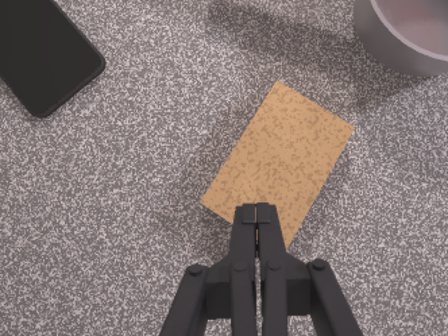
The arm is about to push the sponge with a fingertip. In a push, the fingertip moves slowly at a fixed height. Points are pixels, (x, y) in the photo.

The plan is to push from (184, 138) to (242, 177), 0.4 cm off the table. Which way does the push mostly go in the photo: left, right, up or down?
right

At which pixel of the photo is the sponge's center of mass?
(278, 164)

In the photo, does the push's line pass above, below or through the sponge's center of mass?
Below it

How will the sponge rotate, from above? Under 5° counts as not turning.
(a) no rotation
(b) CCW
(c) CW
b
